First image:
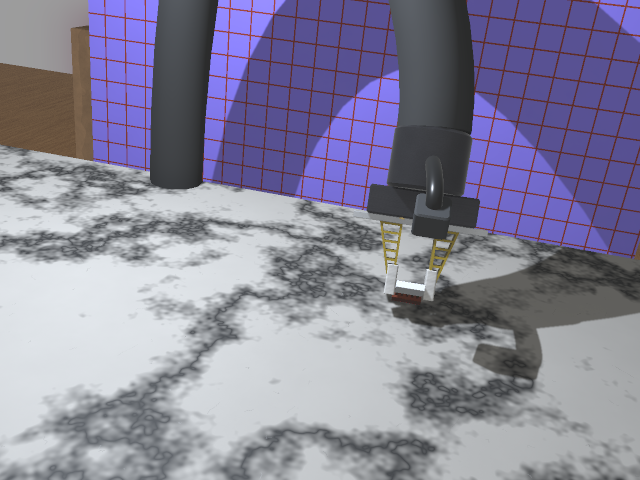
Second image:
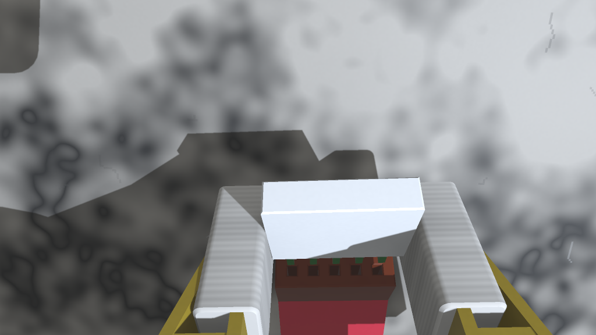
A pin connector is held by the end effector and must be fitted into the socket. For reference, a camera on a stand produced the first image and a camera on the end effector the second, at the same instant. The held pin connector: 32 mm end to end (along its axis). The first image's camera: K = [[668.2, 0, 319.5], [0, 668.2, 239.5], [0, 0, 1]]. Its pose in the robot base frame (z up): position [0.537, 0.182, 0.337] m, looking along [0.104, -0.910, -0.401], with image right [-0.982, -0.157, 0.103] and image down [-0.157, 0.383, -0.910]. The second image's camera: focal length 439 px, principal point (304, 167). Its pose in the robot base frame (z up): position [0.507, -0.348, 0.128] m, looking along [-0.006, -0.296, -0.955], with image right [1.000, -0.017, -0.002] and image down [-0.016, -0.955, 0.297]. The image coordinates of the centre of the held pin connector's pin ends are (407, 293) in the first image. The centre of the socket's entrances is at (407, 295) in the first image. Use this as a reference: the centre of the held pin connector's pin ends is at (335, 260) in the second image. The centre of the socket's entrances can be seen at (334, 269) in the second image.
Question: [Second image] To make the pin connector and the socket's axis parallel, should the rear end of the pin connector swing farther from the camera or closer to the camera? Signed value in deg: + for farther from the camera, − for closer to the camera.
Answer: -1
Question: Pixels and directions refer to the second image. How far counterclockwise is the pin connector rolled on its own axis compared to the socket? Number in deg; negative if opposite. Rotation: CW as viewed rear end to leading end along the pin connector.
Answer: 0
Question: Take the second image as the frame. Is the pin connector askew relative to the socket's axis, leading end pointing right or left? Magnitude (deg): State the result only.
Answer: Right, 1 degree
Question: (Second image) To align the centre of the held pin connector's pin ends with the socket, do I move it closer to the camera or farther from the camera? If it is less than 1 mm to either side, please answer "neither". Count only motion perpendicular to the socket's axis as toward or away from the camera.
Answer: neither
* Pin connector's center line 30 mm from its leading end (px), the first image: (410, 286)
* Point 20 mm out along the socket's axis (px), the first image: (408, 290)
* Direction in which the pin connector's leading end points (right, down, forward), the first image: [0.03, 0.31, 0.95]
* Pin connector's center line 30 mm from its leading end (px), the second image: (341, 199)
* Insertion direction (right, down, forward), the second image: [0.01, 0.51, 0.86]
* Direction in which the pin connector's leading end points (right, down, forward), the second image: [0.03, 0.52, 0.85]
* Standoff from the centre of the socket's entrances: 6.4 mm
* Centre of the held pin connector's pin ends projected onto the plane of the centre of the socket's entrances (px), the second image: (334, 269)
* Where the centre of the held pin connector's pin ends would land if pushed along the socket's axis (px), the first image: (407, 295)
